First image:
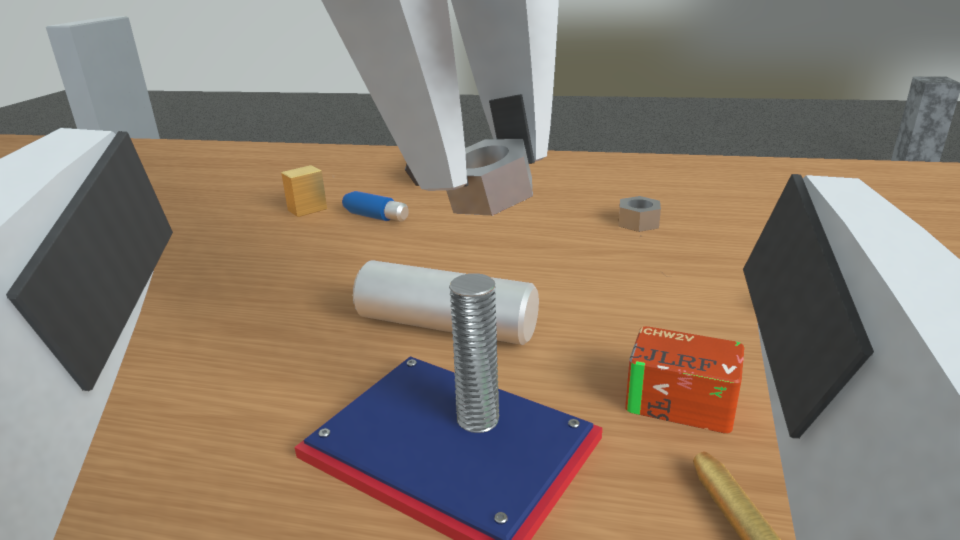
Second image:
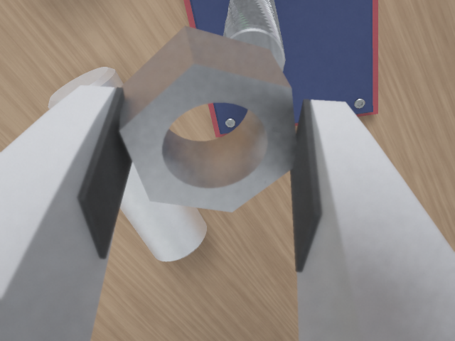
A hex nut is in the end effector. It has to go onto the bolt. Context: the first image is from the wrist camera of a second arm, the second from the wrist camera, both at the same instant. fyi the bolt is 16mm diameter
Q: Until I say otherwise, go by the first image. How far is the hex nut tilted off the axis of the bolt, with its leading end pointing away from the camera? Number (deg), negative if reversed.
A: 4.3
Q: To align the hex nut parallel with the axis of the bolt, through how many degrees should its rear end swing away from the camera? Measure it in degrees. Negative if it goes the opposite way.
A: 4.3
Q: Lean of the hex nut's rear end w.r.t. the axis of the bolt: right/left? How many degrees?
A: Left, 12.8 degrees
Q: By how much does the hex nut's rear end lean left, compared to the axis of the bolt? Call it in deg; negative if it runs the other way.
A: 12.8
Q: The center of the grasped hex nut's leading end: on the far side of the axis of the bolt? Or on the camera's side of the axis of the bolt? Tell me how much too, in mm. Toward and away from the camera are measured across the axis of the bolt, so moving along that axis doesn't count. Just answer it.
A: Far side, 4.5 mm
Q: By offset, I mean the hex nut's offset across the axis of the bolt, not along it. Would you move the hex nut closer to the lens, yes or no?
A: Yes
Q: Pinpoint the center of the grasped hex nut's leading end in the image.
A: [493, 195]
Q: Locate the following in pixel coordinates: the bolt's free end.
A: [472, 283]
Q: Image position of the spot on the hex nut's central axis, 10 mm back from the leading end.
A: [485, 167]
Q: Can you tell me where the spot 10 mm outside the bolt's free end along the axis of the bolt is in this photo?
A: [471, 256]
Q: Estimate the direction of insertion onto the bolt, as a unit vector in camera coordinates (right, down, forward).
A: [0.03, 0.89, 0.45]
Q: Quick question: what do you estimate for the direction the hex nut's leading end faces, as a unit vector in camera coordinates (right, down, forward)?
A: [0.25, 0.83, 0.50]
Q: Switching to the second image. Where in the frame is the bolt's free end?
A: [252, 61]
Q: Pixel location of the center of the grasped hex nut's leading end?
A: [204, 103]
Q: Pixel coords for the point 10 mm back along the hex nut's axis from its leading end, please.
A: [212, 135]
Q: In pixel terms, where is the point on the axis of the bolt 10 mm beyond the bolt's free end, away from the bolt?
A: [252, 77]
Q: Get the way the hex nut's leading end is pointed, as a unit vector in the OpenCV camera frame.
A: [-0.16, -0.63, 0.76]
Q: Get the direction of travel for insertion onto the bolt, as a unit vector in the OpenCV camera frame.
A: [0.04, -0.55, 0.83]
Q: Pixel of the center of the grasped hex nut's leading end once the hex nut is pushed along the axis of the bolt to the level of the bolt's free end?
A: [215, 50]
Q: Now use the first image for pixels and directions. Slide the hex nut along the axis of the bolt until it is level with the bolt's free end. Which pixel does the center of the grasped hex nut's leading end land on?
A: [495, 276]
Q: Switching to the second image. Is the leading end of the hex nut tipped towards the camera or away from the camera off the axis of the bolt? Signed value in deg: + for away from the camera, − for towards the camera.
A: -5.3
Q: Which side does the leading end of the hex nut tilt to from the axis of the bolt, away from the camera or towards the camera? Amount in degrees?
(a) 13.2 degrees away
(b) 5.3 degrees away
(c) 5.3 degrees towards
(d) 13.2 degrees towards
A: c
